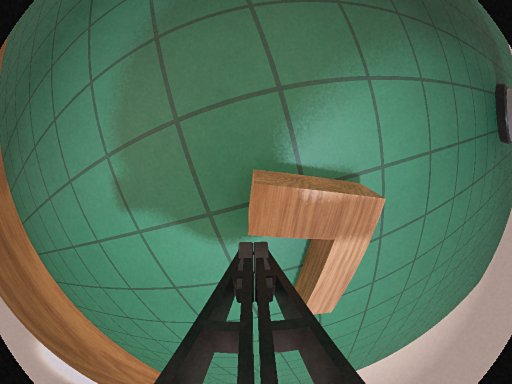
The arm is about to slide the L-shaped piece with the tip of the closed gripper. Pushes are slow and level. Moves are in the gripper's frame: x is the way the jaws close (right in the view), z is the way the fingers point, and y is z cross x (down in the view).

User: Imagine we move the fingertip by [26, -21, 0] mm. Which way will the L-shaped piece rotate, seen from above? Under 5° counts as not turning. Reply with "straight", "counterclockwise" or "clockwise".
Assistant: clockwise
